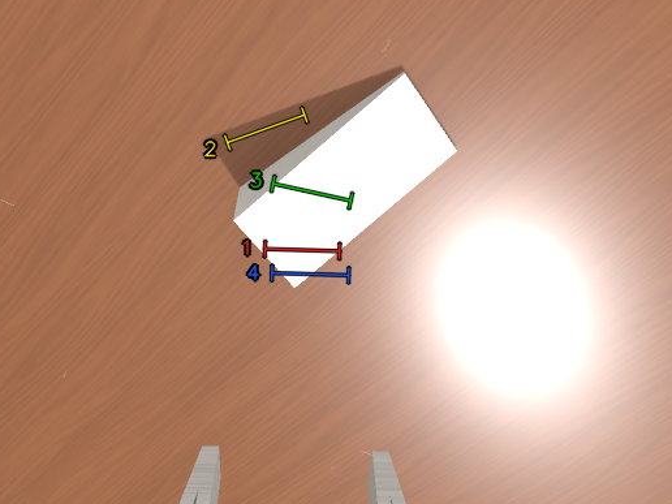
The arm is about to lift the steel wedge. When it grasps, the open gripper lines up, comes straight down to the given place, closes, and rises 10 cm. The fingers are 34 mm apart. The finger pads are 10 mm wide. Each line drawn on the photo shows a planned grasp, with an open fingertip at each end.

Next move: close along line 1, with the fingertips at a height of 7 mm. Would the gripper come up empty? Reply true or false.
true
